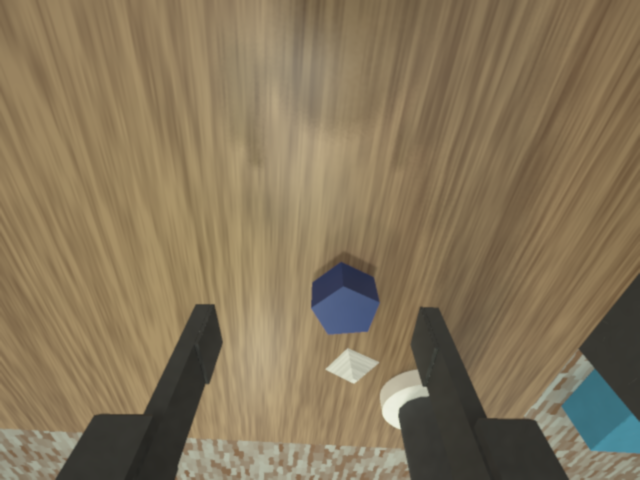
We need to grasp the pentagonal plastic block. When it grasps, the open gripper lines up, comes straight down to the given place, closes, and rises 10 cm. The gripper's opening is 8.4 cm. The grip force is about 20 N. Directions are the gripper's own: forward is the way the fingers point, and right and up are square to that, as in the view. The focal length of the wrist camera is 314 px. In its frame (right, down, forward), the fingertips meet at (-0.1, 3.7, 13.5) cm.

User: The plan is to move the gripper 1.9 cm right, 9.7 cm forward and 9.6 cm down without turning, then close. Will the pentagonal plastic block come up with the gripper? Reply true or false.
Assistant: true

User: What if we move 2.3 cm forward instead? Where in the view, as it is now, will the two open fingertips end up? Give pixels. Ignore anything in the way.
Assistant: (231, 288) and (403, 291)

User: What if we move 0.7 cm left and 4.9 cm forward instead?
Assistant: (230, 257) and (380, 259)

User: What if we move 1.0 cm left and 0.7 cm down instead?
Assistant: (200, 333) and (390, 336)

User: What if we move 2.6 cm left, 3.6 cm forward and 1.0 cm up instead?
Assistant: (184, 255) and (349, 257)
